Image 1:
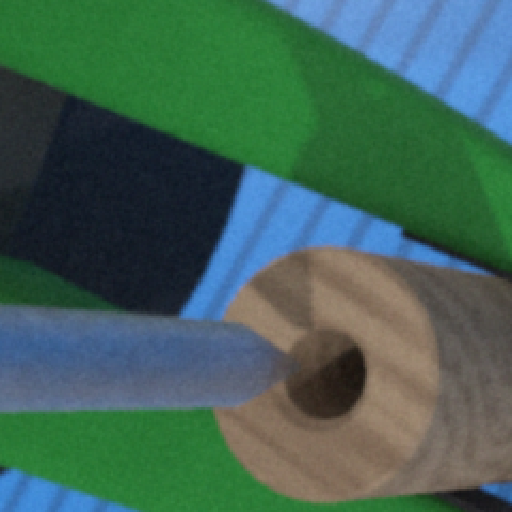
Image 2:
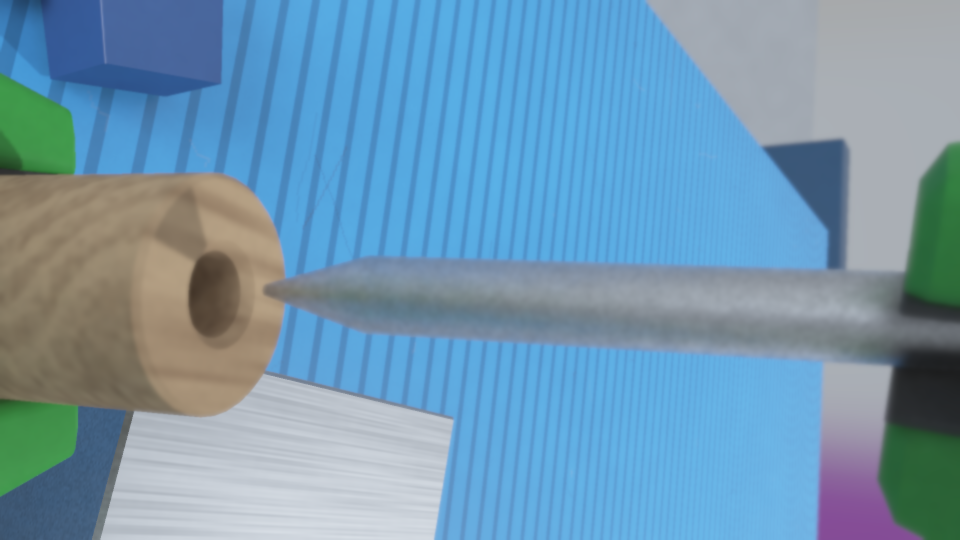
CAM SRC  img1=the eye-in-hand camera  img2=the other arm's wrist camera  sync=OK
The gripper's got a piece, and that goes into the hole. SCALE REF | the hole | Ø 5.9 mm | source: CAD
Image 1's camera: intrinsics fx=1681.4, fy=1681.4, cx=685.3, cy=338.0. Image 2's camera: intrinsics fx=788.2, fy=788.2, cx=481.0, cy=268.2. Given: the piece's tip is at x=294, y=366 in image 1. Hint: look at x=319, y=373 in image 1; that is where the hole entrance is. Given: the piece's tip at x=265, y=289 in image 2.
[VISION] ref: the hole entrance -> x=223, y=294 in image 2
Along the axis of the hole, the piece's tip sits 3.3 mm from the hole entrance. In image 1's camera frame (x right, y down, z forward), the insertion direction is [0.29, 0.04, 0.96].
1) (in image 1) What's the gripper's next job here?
It's lined up and straight, so slide it straight in.

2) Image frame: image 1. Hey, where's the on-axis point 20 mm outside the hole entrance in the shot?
x=127, y=365

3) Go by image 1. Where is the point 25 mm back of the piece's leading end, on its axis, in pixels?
x=26, y=358

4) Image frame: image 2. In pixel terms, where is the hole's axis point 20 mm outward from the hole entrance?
x=510, y=305

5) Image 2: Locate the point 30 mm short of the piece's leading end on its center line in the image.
x=744, y=311

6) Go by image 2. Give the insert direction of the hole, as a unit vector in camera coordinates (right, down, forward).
[-0.95, -0.02, 0.30]

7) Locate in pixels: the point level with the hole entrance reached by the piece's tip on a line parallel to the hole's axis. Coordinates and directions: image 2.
x=223, y=288

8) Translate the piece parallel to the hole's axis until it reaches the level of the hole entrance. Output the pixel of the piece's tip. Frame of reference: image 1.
x=321, y=367
